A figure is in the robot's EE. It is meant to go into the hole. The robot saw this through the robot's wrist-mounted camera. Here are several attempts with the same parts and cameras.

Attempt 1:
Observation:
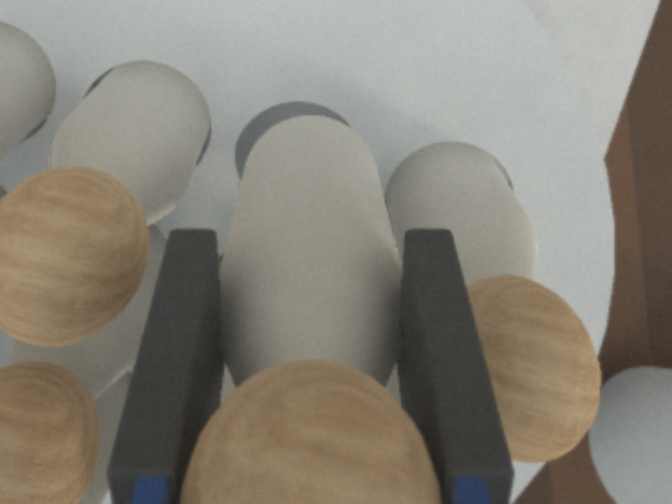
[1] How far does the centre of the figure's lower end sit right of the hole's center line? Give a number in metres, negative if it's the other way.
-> +0.0026
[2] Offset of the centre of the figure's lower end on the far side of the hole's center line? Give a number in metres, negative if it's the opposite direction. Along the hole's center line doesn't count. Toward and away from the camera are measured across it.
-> -0.0027
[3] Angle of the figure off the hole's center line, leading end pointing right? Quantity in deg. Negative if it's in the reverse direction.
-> 0
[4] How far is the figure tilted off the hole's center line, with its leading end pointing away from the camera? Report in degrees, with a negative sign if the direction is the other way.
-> +3
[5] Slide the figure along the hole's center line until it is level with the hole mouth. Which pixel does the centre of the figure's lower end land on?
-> (310, 153)

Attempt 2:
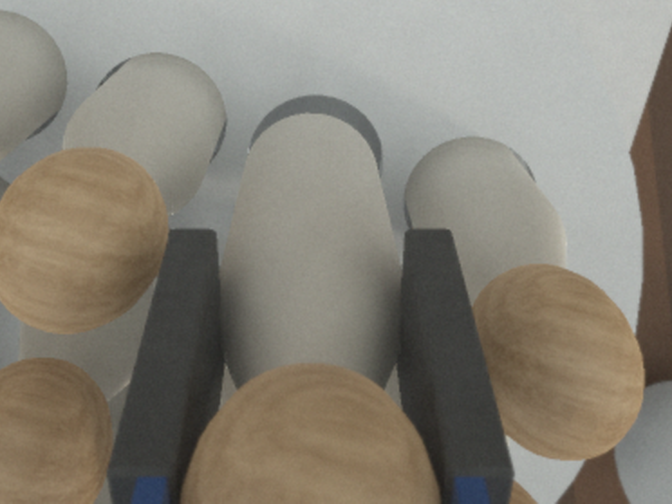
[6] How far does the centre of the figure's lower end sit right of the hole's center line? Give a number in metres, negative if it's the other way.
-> -0.0010
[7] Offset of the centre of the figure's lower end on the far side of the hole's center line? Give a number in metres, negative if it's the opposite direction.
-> -0.0001
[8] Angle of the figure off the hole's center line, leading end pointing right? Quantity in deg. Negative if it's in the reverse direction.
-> 0
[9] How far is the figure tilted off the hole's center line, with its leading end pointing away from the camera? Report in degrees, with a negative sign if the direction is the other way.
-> 0
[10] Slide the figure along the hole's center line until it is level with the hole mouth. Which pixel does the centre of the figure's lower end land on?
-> (310, 160)

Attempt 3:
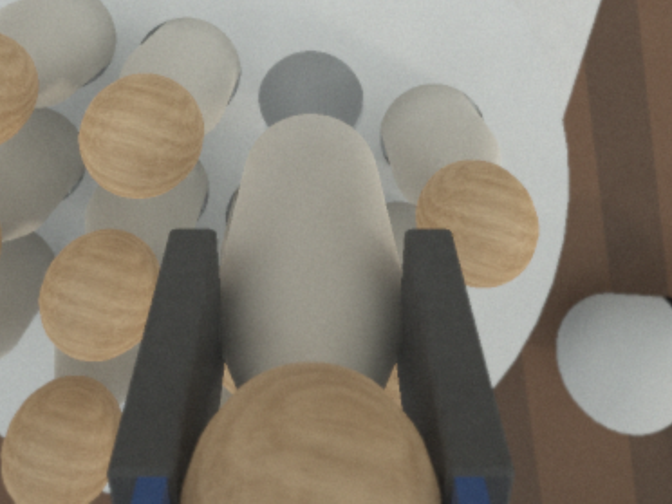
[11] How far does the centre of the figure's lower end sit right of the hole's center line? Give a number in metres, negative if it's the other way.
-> 0.0000
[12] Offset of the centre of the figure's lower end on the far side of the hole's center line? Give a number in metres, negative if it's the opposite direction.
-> 0.0000
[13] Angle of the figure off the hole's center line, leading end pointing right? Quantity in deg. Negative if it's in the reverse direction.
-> 0
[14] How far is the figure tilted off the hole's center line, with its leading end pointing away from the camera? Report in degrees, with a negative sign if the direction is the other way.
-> 0
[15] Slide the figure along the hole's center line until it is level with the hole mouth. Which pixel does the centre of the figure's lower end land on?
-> (310, 103)

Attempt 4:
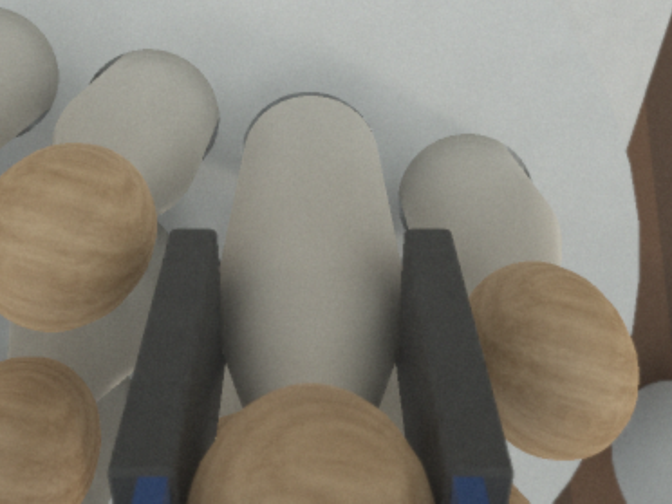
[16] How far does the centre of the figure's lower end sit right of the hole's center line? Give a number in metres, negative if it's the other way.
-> +0.0003
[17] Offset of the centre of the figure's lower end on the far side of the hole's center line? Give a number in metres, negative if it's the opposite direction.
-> -0.0031
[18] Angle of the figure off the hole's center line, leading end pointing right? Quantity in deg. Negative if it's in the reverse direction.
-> 0
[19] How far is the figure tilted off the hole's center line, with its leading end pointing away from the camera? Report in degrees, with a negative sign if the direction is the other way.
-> -6
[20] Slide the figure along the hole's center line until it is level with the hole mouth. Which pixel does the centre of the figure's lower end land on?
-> (310, 144)

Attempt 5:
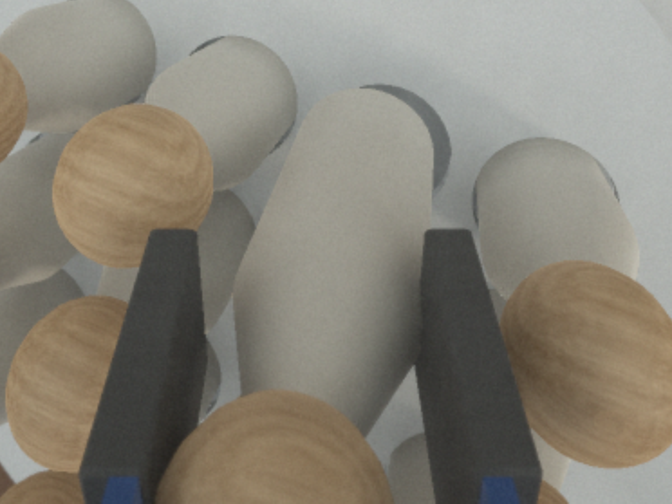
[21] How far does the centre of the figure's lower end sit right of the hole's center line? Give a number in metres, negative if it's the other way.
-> -0.0035
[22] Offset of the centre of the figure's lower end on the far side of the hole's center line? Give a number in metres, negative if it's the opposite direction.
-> -0.0033
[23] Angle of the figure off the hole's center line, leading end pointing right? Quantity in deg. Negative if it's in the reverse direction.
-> -4
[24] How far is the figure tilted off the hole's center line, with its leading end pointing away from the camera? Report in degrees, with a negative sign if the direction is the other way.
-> -9
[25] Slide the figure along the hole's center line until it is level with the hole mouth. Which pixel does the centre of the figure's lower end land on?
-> (372, 130)

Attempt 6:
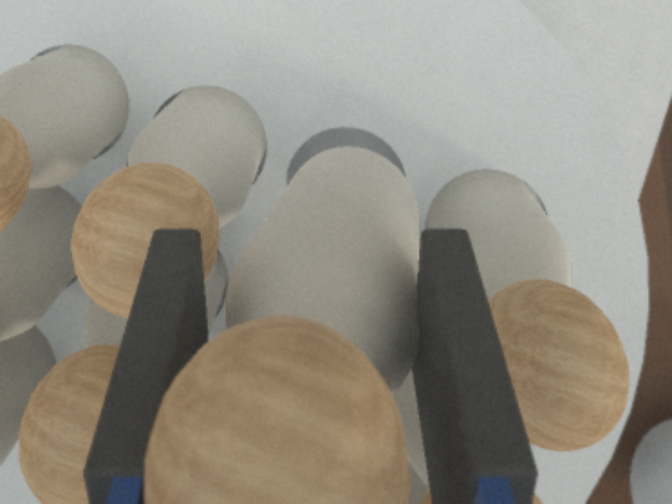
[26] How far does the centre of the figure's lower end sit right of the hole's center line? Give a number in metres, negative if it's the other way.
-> +0.0010
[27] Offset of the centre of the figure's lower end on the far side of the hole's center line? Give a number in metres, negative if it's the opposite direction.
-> -0.0043
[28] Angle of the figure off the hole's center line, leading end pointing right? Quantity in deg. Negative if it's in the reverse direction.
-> +6
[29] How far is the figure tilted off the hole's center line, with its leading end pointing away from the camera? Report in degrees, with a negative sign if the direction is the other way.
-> +6
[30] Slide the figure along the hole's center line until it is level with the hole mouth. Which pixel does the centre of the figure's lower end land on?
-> (350, 169)
